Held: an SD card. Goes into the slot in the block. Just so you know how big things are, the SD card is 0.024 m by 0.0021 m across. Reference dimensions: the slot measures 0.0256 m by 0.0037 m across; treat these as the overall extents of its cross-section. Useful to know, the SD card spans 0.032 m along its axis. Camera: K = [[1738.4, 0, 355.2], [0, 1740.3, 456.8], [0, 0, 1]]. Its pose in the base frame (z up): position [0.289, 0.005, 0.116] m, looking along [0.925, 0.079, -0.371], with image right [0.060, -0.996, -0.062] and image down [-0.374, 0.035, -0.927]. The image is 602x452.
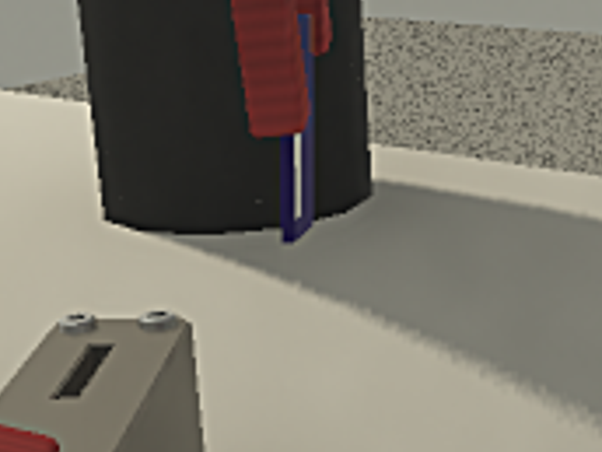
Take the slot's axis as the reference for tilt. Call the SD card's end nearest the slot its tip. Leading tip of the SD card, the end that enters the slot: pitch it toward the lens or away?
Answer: Away

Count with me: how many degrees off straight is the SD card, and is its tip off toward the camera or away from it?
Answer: 7.4 degrees, toward the camera.

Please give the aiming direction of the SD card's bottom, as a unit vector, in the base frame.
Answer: [-0.14, 0.05, -0.99]

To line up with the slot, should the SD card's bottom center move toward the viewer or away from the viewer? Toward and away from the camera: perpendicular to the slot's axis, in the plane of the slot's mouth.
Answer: Away

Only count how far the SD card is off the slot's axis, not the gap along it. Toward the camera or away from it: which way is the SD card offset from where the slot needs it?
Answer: Toward

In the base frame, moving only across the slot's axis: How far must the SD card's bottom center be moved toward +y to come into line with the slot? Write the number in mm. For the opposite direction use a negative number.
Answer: 36.0

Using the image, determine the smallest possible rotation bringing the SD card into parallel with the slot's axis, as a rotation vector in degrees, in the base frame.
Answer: [-3, -8, 0]

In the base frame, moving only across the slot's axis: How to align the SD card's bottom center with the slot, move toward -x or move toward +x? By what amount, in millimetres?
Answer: 3.6 mm +x

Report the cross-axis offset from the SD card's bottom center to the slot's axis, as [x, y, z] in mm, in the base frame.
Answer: [3.6, 36.0, 0.0]

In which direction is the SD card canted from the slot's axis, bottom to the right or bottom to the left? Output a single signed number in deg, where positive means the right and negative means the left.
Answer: -4.3

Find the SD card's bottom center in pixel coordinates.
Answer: (298,233)

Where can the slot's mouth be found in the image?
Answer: (84,369)

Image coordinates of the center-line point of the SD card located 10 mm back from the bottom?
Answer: (297,166)

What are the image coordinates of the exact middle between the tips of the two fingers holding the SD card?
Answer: (294,84)

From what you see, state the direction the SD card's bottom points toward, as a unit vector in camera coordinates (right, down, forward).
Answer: [0.00, 0.97, 0.24]

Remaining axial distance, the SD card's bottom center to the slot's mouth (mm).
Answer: 21.3 mm

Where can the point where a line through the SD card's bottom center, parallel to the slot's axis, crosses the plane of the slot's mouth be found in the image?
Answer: (308,368)
